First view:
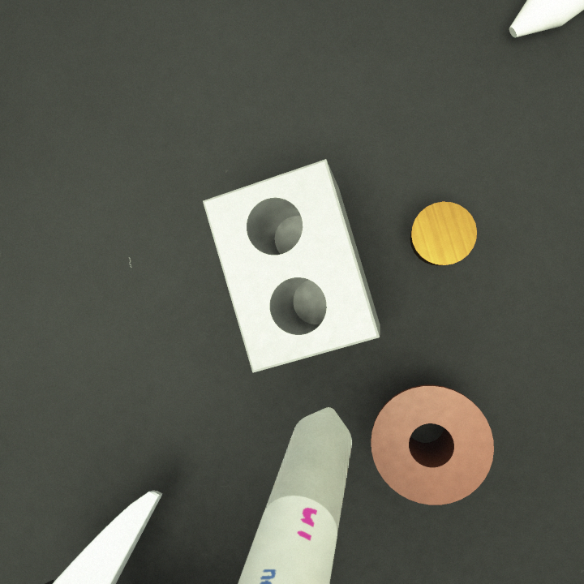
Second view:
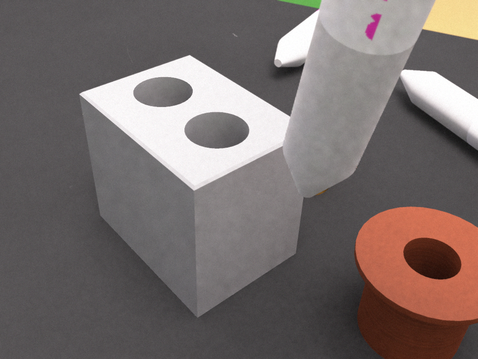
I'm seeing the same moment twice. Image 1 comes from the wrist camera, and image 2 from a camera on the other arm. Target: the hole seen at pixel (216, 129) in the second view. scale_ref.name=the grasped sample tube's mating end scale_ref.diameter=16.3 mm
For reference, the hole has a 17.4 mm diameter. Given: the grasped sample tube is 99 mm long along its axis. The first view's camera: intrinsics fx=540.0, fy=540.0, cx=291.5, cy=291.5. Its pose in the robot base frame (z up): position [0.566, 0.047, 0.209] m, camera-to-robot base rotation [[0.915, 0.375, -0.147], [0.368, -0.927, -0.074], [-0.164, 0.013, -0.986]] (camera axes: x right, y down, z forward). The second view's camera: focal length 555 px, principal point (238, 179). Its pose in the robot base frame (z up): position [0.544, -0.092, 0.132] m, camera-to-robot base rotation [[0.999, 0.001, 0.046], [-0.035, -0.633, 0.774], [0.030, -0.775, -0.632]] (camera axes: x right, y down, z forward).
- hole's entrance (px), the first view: (297, 306)
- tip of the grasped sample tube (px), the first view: (329, 413)
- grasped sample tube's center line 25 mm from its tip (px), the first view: (316, 462)
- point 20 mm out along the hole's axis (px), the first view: (286, 309)
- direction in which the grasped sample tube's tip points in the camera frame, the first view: [0.19, -0.29, 0.94]
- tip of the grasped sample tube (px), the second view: (306, 190)
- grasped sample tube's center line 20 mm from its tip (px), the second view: (326, 135)
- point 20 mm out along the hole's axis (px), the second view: (217, 61)
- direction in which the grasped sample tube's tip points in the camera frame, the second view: [-0.11, 0.57, 0.81]
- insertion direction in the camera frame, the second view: [-0.03, 0.77, 0.63]
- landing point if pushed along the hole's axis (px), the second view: (306, 192)
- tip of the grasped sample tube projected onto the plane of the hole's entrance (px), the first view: (329, 412)
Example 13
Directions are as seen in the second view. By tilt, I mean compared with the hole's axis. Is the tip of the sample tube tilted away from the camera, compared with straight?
Yes
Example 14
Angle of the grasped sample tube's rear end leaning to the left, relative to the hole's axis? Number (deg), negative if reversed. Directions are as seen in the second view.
-5
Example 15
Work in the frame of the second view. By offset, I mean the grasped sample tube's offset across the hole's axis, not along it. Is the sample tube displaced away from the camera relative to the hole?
No
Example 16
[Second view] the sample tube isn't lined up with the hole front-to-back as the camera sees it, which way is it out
forward, toward the camera
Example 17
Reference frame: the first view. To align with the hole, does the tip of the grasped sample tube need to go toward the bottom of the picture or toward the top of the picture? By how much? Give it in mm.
32 mm up
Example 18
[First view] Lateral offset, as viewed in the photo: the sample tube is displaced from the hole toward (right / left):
Right
